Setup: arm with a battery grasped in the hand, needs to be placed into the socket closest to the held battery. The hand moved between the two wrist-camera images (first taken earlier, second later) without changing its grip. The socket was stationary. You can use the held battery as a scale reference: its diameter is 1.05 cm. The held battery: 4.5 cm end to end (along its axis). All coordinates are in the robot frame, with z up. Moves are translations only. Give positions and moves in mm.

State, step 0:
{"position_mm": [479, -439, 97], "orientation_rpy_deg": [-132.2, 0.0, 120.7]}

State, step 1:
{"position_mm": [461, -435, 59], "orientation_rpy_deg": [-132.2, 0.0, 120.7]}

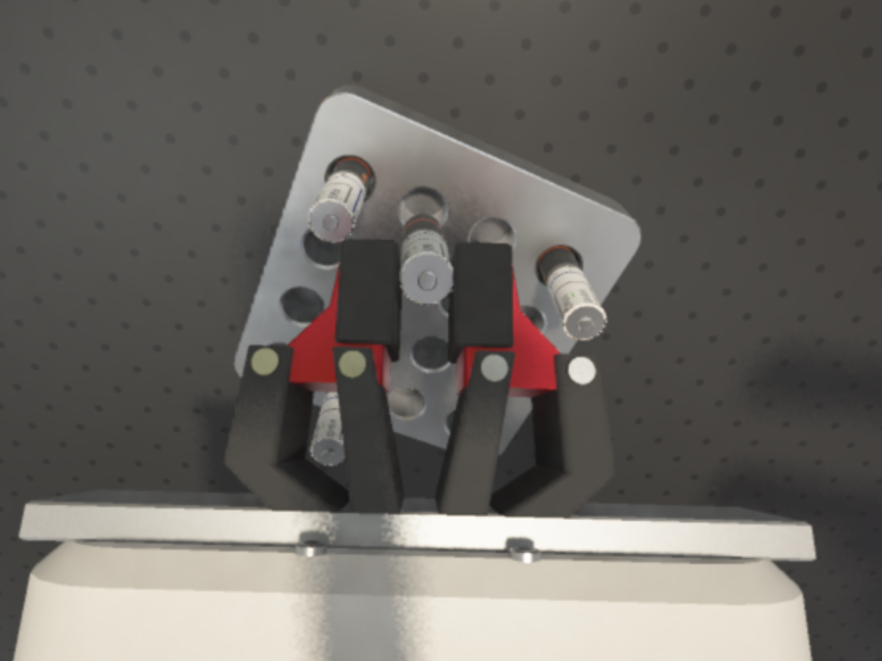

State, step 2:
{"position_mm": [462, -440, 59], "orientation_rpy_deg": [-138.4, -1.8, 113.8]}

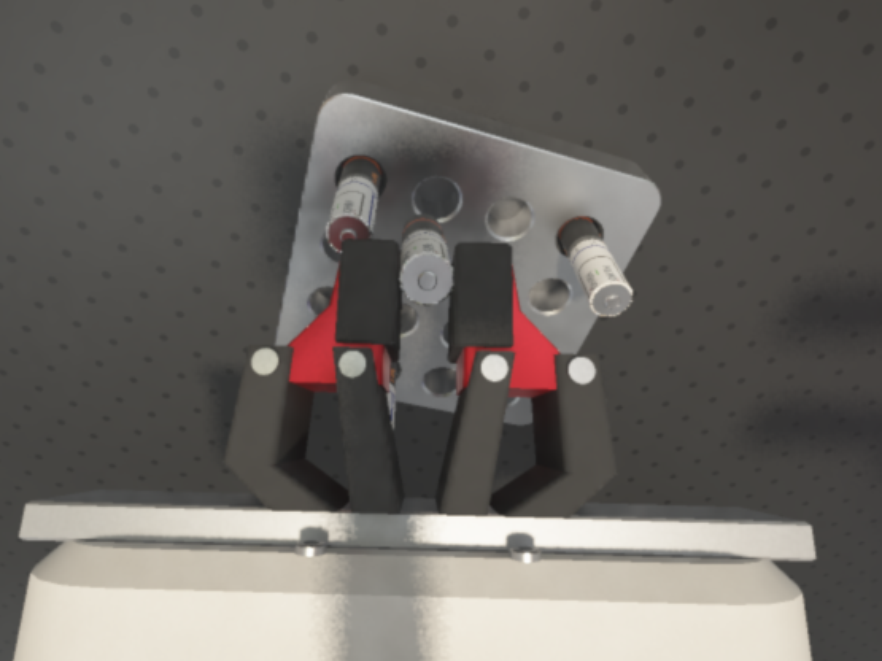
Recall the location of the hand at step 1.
[461, -435, 59]

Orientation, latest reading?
[-138.4, -1.8, 113.8]
